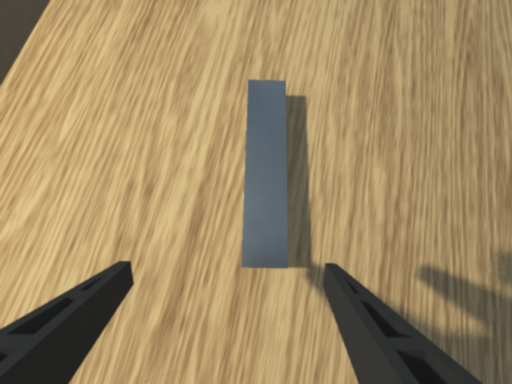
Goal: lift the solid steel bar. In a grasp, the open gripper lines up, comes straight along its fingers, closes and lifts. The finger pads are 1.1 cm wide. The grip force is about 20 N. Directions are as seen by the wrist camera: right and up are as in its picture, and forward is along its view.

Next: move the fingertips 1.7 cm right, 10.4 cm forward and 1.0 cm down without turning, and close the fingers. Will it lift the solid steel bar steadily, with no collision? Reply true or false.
false

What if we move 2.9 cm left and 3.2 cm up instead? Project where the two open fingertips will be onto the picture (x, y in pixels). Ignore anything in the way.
(64, 197) and (256, 200)

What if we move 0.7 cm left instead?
(115, 272) and (307, 274)

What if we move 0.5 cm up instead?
(132, 260) and (323, 262)

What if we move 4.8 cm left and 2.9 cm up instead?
(21, 206) and (214, 209)
